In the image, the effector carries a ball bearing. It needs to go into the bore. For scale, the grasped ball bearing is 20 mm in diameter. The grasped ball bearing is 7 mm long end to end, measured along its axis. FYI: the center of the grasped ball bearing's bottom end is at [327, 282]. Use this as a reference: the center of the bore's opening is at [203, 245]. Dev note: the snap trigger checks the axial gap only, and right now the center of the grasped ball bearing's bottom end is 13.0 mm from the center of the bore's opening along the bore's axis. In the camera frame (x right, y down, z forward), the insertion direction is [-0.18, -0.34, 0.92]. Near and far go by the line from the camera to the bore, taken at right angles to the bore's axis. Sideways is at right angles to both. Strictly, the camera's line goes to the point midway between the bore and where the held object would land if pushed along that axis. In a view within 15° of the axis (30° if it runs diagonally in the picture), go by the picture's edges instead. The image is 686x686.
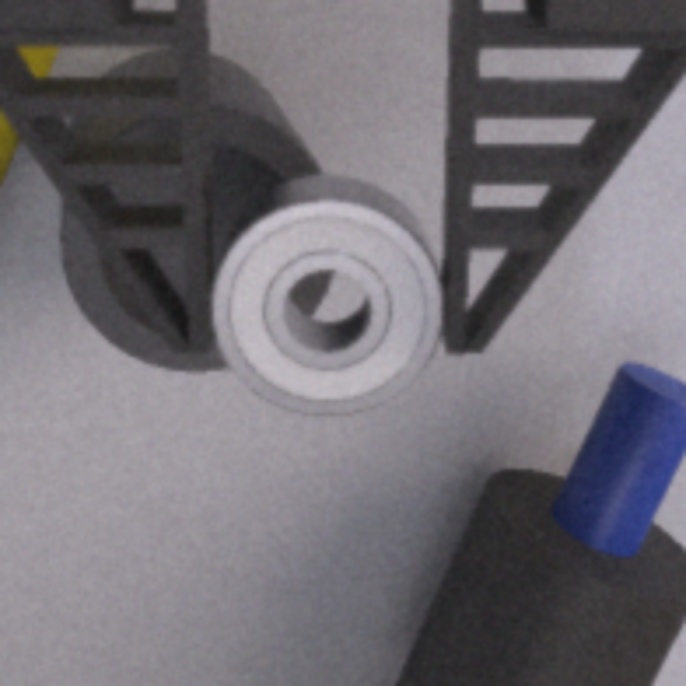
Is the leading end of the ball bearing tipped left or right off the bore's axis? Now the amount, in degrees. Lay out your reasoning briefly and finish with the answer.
Leading end at [327, 282]
10 mm back along its center line: [327, 322]
If it were straight, that would be at [349, 323]
The difference has a component of 20.0 px left
At about 12.0 px/mm, that's 20.0 / 12.0 = 1.7 mm
Its tail end leans asin(1.7 / 10) = 10° that way, so its leading end points right
Final answer: right, 10°
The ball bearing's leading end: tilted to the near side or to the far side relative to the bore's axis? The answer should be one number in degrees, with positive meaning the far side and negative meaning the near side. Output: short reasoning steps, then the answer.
Leading end at [327, 282]
10 mm back along its center line: [327, 322]
If it were straight, that would be at [349, 323]
The difference has a component of 8.0 px to the near side
At about 10.95 px/mm, that's 8.0 / 10.95 = 0.7 mm
Its tail end leans asin(0.7 / 10) = 4° that way, so its leading end points to the far side
Final answer: +4
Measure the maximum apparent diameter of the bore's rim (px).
209 px
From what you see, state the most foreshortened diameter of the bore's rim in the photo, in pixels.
196 px
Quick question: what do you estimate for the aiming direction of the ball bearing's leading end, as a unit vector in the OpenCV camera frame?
[0.01, -0.33, 0.94]
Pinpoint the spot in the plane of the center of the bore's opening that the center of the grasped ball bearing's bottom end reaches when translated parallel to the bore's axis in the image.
[304, 238]
